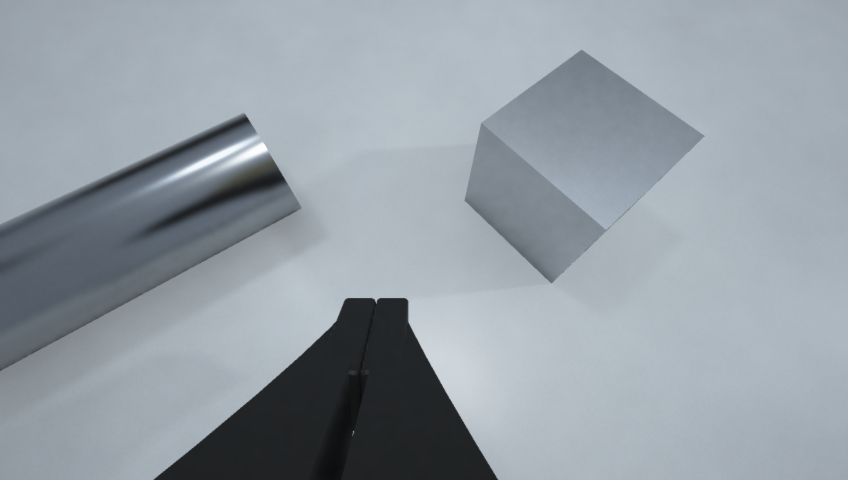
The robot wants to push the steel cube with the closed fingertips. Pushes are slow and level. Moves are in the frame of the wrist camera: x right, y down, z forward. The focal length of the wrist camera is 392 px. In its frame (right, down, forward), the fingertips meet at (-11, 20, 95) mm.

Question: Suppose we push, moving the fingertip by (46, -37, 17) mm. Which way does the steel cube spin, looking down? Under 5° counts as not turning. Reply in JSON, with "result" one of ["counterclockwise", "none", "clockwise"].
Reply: {"result": "none"}

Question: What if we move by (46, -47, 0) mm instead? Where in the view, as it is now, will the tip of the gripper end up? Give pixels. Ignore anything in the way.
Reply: (567, 124)
